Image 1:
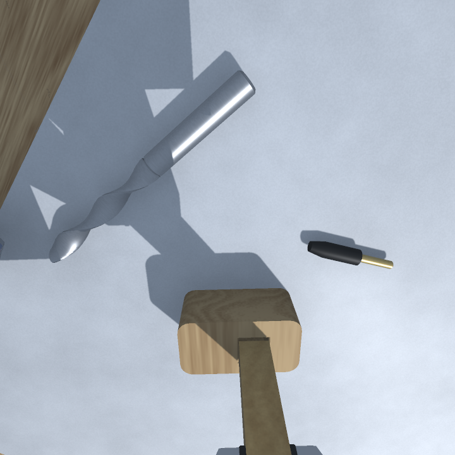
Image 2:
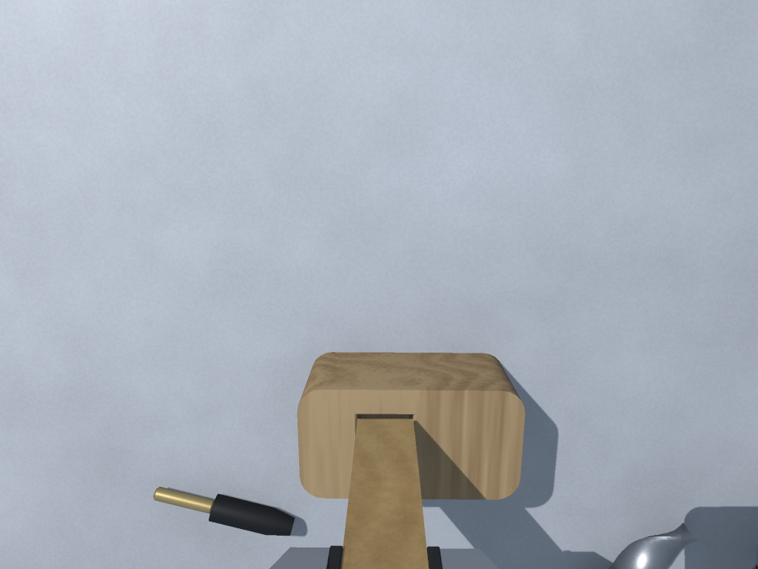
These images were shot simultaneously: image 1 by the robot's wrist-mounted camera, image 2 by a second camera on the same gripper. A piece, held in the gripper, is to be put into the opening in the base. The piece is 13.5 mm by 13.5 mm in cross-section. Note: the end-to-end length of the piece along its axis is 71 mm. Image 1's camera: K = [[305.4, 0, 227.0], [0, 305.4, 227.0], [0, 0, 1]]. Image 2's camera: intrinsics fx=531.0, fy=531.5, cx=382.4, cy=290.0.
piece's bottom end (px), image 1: (253, 352)
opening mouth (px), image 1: (253, 350)
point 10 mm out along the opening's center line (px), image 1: (255, 367)
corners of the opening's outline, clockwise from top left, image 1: (238, 338), (269, 338), (268, 361), (238, 362)
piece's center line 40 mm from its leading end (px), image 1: (264, 443)
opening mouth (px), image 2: (385, 441)
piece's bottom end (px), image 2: (385, 444)
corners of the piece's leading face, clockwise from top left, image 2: (357, 418), (413, 419), (412, 469), (357, 468)
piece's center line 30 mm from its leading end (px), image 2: (384, 526)
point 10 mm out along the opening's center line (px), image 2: (384, 463)
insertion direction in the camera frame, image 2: [0.01, -0.24, 0.97]
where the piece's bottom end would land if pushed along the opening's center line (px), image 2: (385, 441)
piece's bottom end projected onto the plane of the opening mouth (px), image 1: (253, 350)

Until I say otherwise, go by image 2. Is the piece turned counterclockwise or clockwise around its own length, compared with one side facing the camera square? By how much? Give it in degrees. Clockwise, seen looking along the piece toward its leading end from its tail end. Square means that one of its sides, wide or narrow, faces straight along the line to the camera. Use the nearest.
0 degrees

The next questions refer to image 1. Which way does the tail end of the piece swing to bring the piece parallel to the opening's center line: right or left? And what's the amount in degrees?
0 degrees
